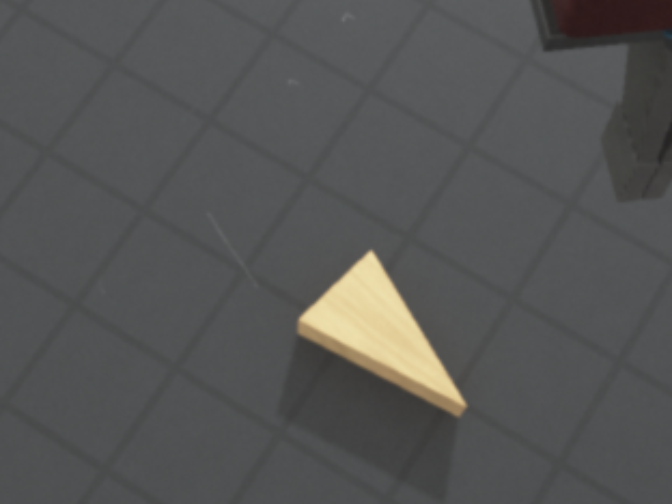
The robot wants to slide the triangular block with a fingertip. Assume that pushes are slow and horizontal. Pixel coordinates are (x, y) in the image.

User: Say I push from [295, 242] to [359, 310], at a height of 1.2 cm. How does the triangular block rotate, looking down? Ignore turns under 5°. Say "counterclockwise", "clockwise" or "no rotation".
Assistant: no rotation
